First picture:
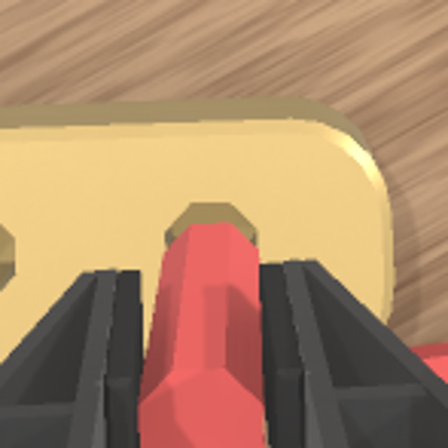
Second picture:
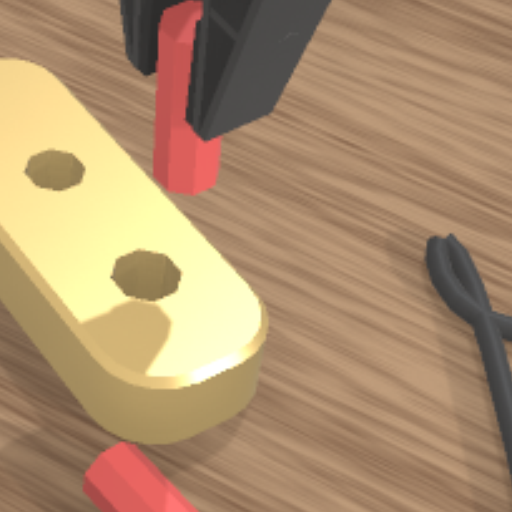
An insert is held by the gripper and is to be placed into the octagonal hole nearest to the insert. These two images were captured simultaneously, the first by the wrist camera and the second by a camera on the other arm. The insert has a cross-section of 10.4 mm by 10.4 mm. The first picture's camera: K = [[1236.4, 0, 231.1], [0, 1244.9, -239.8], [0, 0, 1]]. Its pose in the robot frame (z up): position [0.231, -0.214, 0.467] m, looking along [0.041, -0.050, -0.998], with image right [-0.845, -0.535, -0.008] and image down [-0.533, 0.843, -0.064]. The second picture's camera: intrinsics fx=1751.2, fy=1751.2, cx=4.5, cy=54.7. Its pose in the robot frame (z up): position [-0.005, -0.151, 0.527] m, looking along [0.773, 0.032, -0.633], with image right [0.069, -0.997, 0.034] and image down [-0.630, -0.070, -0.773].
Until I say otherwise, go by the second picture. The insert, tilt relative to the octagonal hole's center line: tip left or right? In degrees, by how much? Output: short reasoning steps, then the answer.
Tip at [185, 171]
30 mm back along its center line: [194, 33]
If it were straight, that would be at [205, 30]
The difference has a component of 10.5 px left
At about 6.5 px/mm, that's 10.5 / 6.5 = 1.6 mm
Its tail end leans asin(1.6 / 30) = 3° that way, so its tip points right
=> Right, 3°
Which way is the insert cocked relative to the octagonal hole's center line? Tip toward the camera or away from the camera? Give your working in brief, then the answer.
If it were straight, the insert would be seen about 47° from end-on
It's seen about 46° from end-on
Its tail end leans 47 - 46 = 1° toward the camera, so its tip points away from the camera
=> Away
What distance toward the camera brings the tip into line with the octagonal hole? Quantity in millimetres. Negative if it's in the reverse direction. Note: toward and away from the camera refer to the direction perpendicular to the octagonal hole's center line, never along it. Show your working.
The second picture: tip at [185, 171], octagonal hole at [146, 275]
The first picture: tip at [212, 271], octagonal hole at [211, 250]
Let g be the gap along the axis, d the offset away from the second picture's camera, and s the offset to the right in the second picture
s ≈ 4.4 mm
In the second picture it looks 17.7 mm out along the axis: 0.69 g + 0.72 d - 0.01 s = 17.7
In the first picture it looks 2.2 mm out along the axis: 0.31 g - 0.52 d - 0.79 s = 2.2
Solving: g = 22.9 mm, d = 2.7 mm
=> 2.7
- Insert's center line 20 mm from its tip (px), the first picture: [205, 361]
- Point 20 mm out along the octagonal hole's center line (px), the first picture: [207, 309]
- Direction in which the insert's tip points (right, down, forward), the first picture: [0.01, 0.00, 1.00]
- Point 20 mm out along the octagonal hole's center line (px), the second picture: [156, 191]
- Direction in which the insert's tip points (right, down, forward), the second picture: [0.02, 0.76, 0.65]
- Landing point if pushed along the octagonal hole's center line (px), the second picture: [172, 267]
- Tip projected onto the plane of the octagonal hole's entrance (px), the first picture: [216, 208]
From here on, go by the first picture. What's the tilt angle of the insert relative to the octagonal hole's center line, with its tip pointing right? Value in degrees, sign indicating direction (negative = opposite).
0
